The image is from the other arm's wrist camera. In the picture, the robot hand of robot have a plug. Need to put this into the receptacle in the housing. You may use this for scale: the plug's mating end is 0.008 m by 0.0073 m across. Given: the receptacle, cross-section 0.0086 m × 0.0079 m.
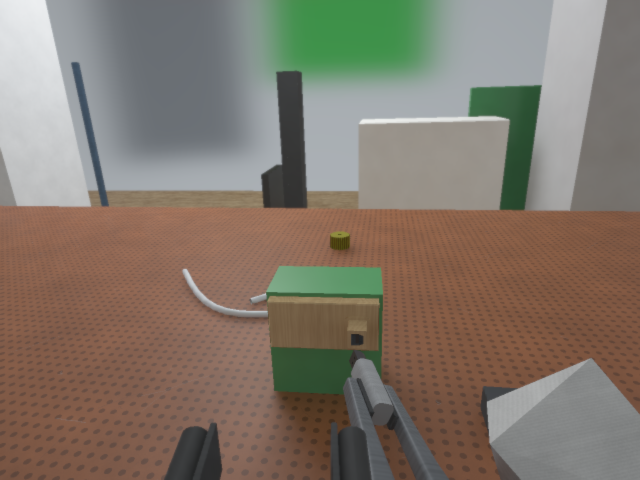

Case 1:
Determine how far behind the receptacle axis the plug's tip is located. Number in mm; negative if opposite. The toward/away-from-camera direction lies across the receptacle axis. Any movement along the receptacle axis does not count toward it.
1.6

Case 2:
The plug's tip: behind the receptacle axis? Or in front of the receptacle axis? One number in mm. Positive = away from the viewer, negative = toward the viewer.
1.6

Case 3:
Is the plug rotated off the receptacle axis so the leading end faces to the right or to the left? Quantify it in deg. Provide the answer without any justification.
left, 15.5 deg

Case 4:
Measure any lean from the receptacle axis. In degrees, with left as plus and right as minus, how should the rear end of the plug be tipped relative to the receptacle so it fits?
+15.5°

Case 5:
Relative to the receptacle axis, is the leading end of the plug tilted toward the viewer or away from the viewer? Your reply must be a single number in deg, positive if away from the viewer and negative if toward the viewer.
0.8

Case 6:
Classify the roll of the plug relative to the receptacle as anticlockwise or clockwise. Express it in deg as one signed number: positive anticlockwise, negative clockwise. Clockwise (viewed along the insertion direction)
-22.1

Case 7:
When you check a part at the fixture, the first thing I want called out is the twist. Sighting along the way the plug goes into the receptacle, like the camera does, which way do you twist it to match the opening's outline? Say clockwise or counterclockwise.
counterclockwise
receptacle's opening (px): (357, 339)
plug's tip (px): (356, 356)
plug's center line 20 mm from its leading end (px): (365, 377)
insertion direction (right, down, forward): [0.11, -0.33, 0.94]
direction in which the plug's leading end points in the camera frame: [-0.16, -0.32, 0.93]
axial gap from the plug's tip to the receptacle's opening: 15.1 mm
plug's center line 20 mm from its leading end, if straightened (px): (355, 377)
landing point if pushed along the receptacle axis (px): (357, 341)
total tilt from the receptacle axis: 15.6 deg
